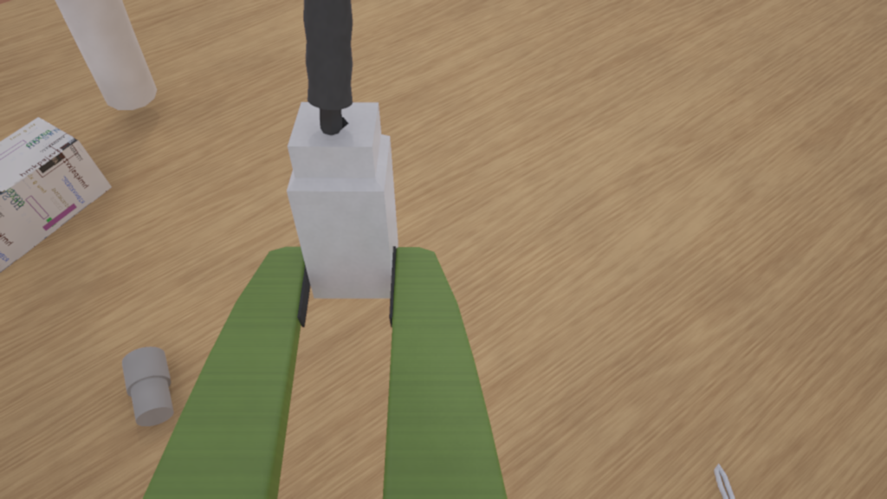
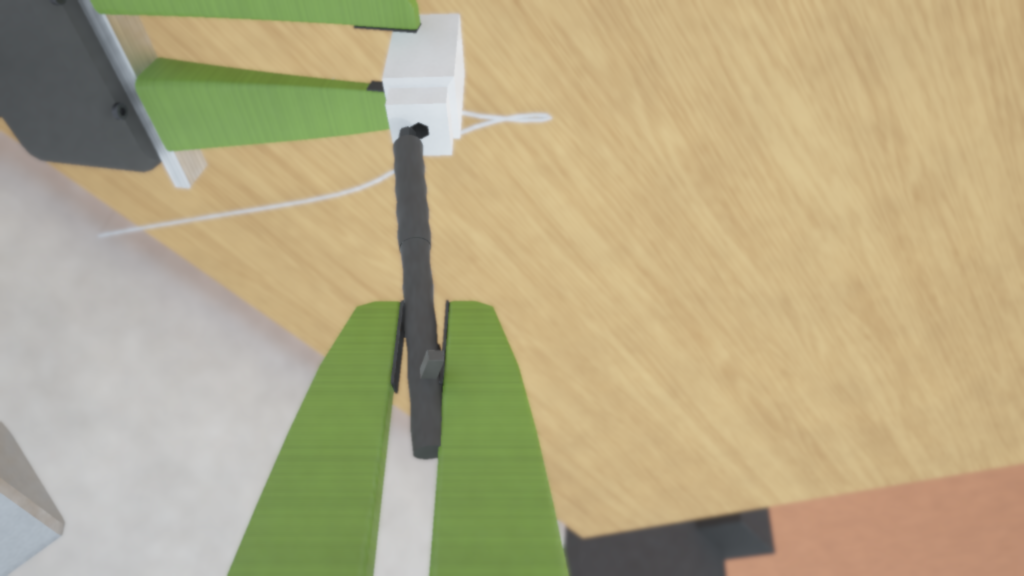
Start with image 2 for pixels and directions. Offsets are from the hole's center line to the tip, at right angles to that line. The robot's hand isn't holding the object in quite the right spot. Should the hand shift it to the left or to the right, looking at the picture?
It should shift it to the right.
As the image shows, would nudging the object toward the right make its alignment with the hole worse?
No
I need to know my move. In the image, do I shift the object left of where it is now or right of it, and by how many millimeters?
Right of it, 2.9 mm
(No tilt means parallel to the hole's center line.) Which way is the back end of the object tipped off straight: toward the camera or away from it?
The back end is tipped away from the camera.
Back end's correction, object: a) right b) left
b
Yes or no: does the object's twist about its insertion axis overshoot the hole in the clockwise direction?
Yes
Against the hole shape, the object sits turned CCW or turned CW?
CW
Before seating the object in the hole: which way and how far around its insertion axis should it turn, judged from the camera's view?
counterclockwise 18.3°
